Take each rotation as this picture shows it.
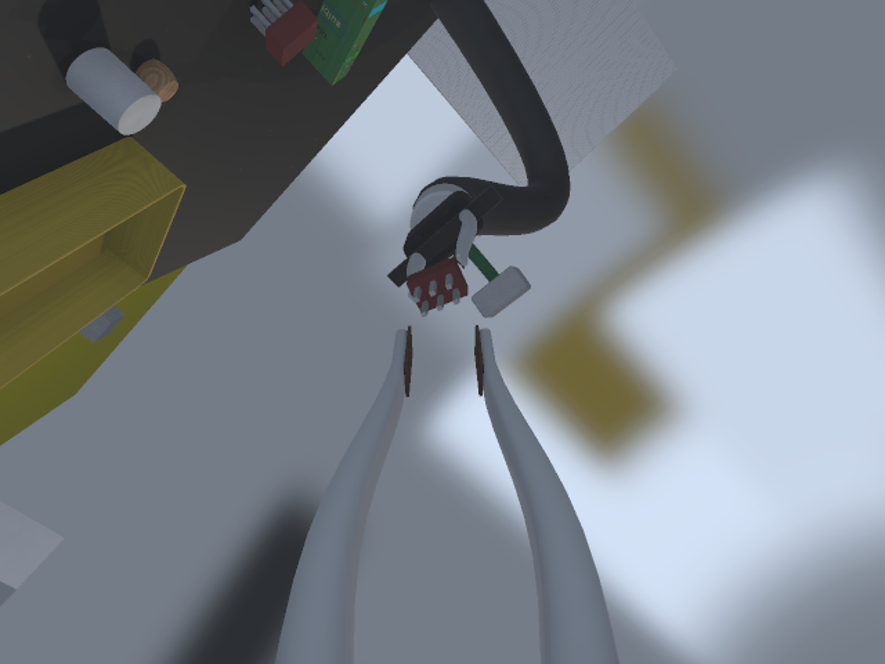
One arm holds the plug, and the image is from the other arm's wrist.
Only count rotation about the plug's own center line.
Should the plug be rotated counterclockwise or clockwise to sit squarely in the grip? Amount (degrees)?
17° counterclockwise
